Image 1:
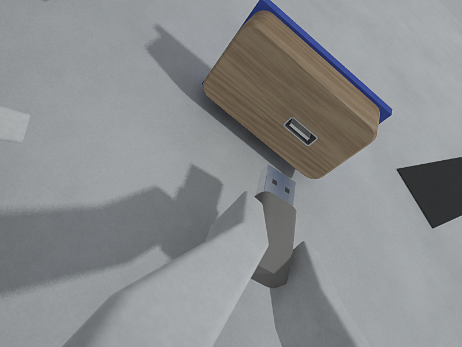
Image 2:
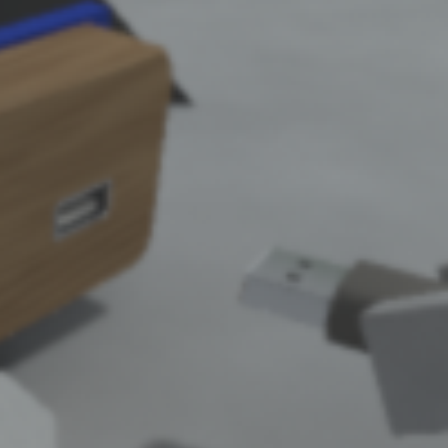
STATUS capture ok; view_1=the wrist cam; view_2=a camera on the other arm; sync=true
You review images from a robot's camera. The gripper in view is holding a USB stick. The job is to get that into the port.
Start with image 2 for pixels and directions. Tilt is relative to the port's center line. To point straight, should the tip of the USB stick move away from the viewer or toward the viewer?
away

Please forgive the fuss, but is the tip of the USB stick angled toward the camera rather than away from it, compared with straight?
Yes

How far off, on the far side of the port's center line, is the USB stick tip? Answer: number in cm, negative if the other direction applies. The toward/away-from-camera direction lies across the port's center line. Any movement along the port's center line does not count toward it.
-0.2

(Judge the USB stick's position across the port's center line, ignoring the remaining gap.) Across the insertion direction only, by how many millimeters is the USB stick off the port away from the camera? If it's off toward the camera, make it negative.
-2 mm

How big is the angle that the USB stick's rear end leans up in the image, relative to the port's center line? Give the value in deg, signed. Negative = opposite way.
+6

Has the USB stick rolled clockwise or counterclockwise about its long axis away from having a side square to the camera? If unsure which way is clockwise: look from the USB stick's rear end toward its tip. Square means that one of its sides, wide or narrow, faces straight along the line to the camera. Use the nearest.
counterclockwise
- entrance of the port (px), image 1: (300,131)
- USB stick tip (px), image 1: (278,176)
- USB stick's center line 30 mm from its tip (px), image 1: (266,256)
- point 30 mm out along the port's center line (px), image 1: (279,179)
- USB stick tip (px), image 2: (255,274)
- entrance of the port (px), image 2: (82,209)
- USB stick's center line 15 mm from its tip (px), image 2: (363,305)
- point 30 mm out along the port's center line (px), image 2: (253,278)
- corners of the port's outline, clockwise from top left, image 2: (57,206), (109,182), (105,212), (54,238)
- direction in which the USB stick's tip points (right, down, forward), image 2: [-0.87, -0.30, 0.38]
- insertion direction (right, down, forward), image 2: [-0.75, -0.38, 0.53]
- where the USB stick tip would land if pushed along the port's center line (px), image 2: (76,203)
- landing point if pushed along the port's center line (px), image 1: (299,126)
